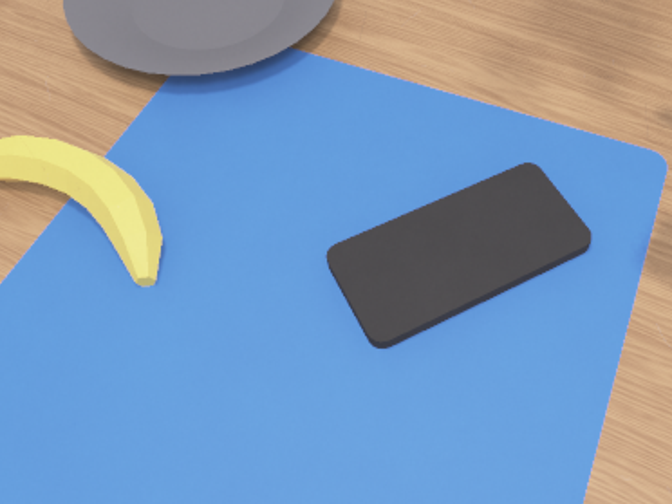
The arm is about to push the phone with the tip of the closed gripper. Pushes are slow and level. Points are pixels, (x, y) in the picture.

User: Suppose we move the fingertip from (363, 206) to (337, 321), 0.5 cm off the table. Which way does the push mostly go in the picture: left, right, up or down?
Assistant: down

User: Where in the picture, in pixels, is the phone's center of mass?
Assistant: (460, 248)

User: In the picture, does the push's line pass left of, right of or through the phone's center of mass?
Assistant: Left of it

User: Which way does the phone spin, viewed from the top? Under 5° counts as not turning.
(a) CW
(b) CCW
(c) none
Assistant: b
